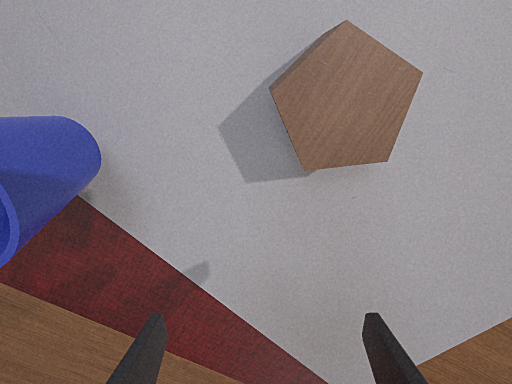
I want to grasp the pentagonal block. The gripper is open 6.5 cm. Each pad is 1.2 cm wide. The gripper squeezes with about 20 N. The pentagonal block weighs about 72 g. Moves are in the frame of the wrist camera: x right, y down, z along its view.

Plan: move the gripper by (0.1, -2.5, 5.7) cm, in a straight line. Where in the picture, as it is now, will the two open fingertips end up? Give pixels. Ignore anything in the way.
(202, 227) and (323, 226)

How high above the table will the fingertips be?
4.4 cm

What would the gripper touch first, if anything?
Nothing

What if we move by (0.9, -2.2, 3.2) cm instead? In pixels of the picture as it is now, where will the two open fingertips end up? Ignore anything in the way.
(210, 242) and (355, 240)
